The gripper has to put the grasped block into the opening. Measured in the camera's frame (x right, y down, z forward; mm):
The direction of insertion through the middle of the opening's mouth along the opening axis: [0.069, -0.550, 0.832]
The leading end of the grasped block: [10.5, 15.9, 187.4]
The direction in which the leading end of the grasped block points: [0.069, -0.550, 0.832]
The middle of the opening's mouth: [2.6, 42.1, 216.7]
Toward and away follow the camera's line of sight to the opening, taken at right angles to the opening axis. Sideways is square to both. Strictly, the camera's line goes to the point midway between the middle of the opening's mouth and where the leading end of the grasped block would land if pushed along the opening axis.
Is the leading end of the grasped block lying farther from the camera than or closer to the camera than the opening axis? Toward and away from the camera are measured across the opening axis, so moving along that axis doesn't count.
closer
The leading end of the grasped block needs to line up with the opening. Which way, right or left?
left
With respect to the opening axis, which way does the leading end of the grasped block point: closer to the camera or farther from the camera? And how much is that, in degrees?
0°
